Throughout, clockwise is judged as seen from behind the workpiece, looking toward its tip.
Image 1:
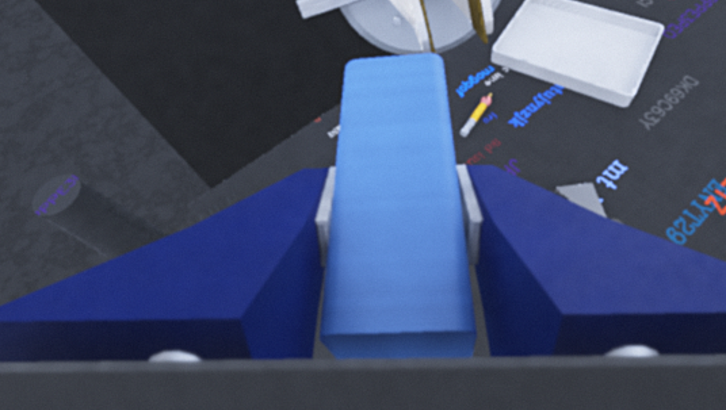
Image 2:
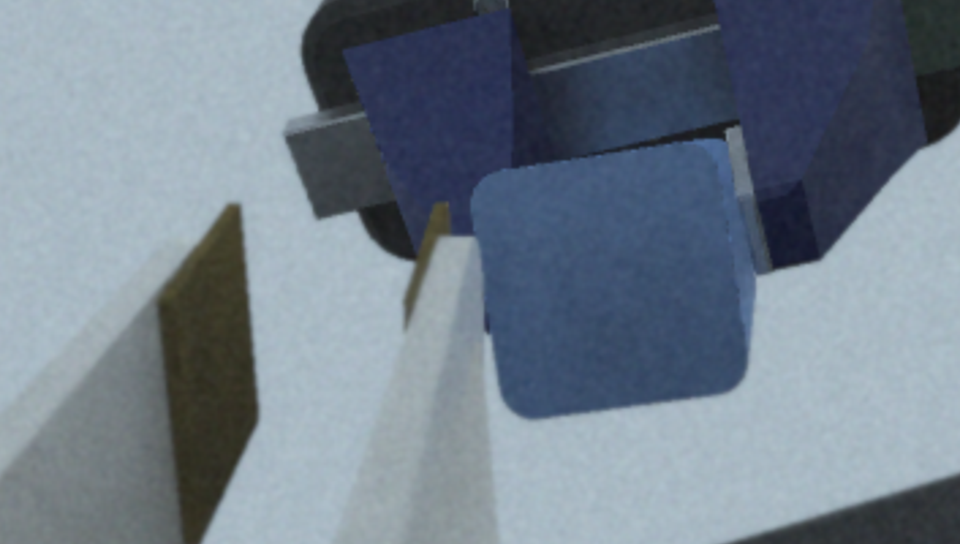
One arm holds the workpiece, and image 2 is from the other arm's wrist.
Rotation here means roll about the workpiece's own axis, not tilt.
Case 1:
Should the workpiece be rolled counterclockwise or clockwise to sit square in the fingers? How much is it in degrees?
Clockwise, 4°

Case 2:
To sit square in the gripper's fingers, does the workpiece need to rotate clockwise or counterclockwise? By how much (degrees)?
Clockwise, 4°
